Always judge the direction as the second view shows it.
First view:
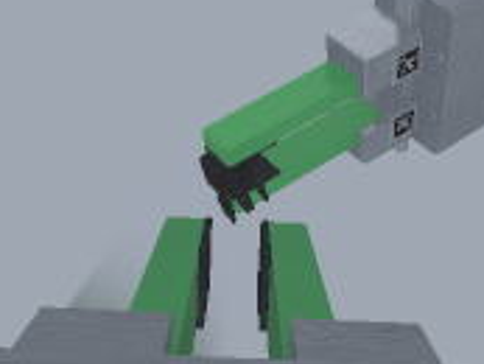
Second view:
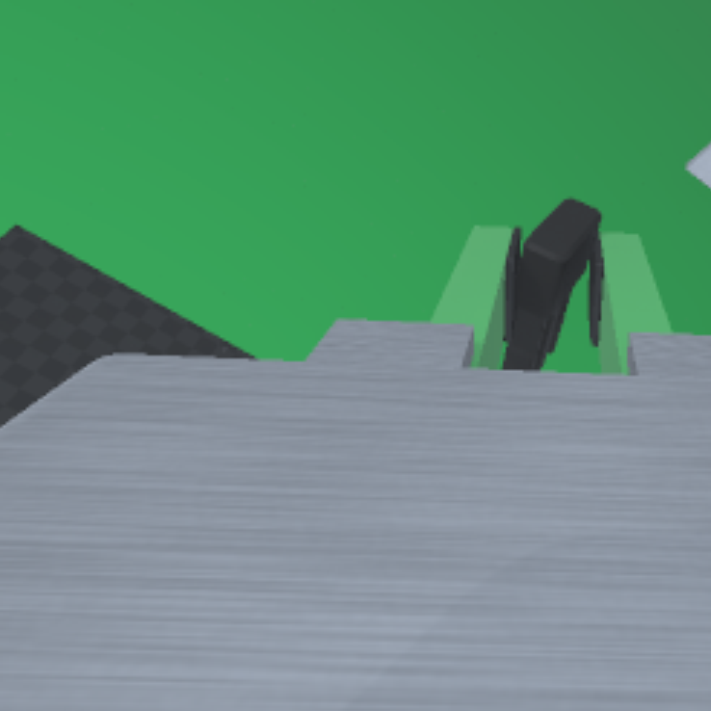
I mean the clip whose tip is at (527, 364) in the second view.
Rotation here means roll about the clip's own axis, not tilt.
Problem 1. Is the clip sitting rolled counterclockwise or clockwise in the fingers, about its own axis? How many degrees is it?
23 degrees clockwise
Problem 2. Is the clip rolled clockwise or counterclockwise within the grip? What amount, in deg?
23 degrees clockwise
